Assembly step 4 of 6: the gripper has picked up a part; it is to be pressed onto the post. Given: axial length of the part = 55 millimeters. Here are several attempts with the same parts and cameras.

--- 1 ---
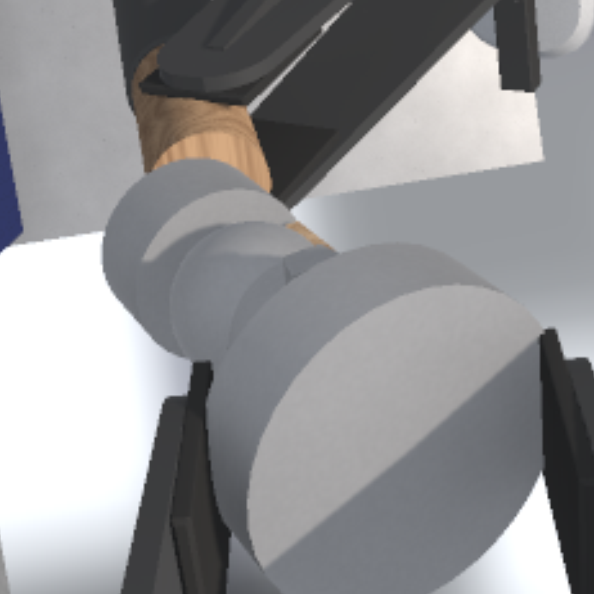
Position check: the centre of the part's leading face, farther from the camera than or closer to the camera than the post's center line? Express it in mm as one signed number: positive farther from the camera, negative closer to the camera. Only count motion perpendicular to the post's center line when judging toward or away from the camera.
0.6
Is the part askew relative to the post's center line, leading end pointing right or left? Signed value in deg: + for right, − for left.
-18
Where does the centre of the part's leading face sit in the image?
[185, 239]

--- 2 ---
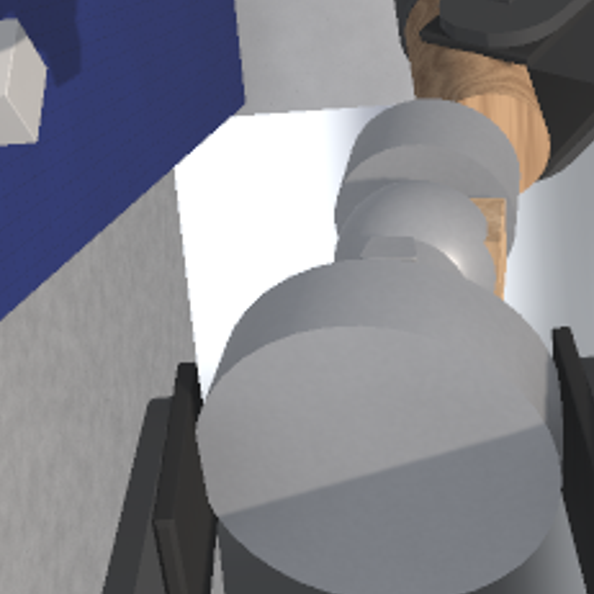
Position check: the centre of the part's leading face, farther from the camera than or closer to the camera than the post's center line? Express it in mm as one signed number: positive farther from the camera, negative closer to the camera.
0.6
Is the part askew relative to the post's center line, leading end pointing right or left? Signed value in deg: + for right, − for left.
11
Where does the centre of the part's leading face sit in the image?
[434, 173]

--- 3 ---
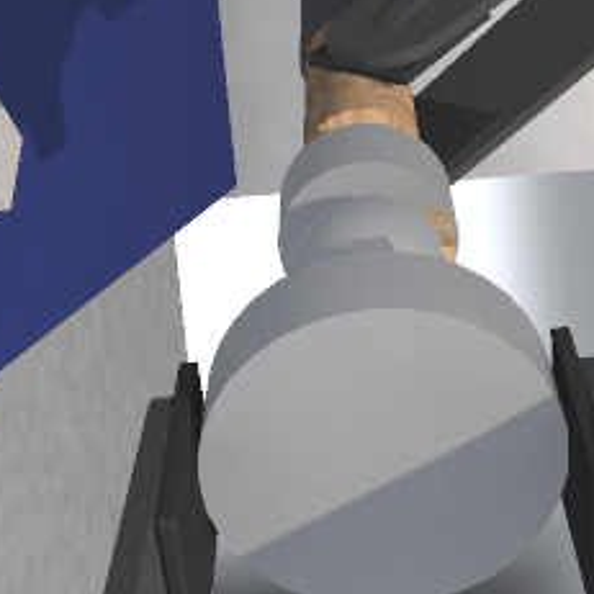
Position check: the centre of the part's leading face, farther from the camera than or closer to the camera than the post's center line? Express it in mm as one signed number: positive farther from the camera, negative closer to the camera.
0.0
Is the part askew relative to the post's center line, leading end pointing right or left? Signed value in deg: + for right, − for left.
0
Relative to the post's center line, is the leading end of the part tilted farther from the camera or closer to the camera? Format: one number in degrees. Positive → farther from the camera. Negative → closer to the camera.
0
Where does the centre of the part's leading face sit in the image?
[365, 199]

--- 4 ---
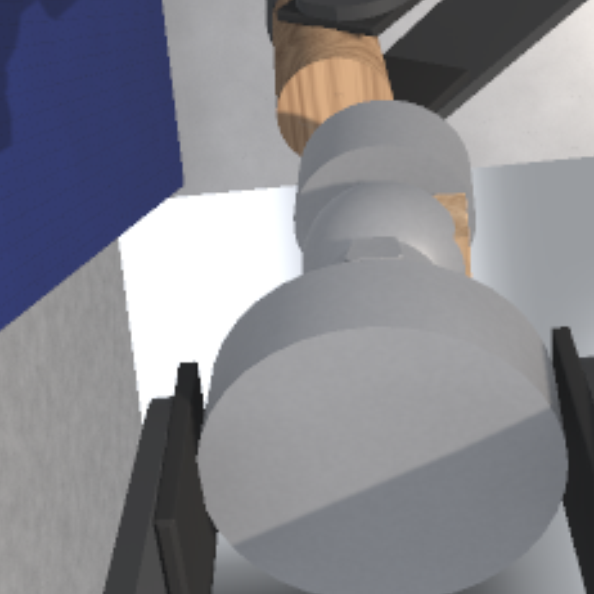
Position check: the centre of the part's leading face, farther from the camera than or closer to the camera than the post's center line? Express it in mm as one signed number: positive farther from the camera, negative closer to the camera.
2.7
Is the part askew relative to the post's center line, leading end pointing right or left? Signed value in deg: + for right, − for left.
6
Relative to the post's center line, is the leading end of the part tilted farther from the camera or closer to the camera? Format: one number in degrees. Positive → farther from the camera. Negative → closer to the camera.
-4
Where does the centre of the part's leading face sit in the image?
[385, 174]

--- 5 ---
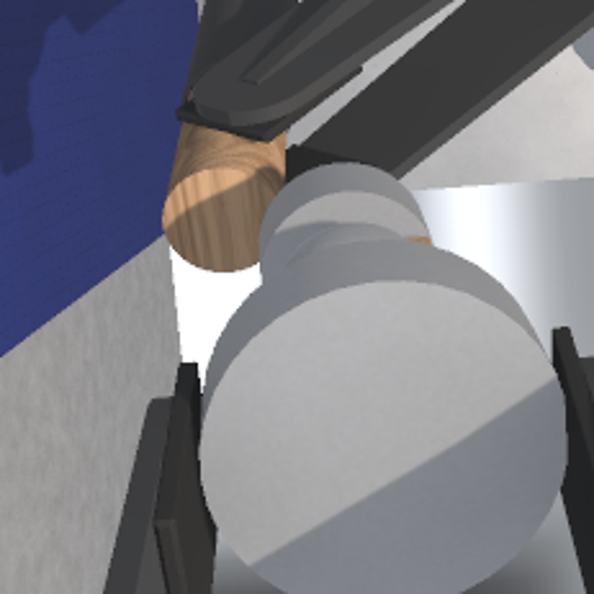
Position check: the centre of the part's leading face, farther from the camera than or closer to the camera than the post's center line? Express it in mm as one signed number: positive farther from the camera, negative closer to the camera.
-2.8
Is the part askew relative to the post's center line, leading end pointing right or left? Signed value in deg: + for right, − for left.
-3
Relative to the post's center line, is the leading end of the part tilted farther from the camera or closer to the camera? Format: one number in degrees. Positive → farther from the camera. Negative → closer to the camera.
8
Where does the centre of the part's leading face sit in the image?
[343, 241]

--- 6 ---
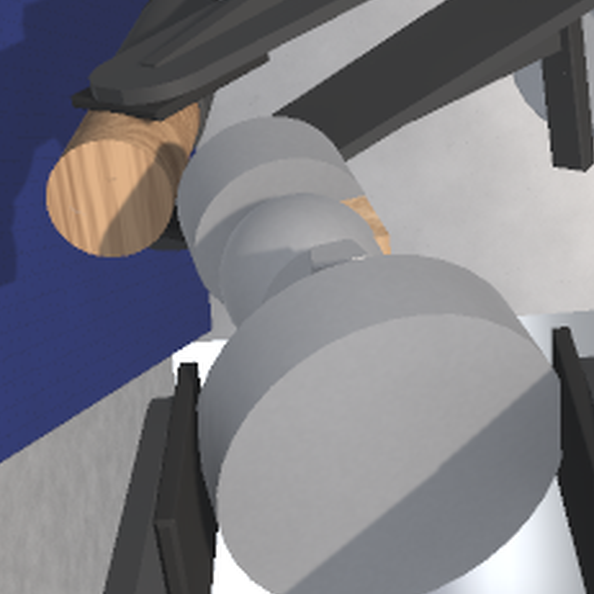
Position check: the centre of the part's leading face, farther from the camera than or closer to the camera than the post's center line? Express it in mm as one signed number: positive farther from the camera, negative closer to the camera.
-8.8
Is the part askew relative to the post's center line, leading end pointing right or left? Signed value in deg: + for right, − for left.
-18
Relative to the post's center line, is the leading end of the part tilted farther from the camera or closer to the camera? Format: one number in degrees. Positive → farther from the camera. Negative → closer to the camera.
-4
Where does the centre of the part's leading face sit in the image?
[262, 193]

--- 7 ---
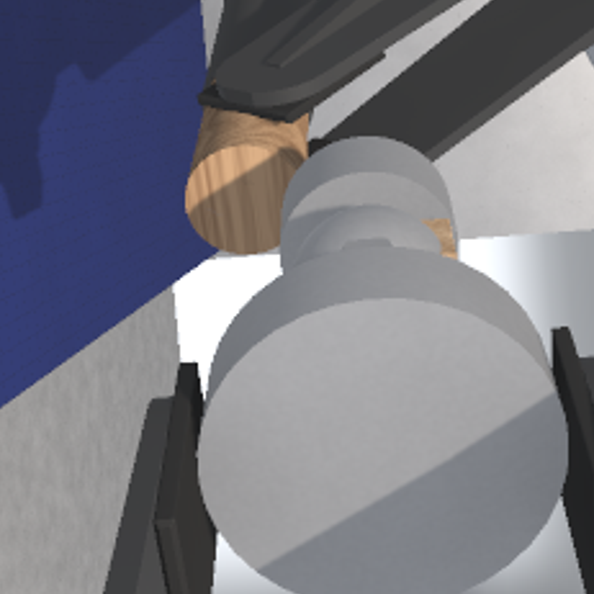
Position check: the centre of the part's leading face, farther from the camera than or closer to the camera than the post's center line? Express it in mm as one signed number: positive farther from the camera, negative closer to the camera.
-2.5
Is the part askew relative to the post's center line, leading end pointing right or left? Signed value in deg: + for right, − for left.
0
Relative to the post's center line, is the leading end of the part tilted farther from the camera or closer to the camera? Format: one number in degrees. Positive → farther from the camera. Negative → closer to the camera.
0
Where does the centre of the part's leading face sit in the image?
[366, 213]

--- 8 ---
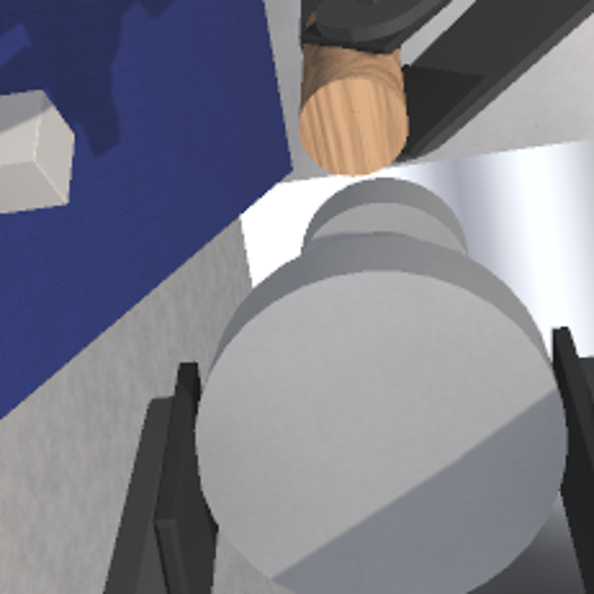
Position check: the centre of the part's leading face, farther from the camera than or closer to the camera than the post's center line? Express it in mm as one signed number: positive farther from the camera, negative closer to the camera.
5.5
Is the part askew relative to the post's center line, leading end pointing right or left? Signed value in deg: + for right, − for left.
2
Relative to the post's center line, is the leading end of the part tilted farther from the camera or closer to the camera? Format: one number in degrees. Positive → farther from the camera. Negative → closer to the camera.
12
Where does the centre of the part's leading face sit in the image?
[384, 257]
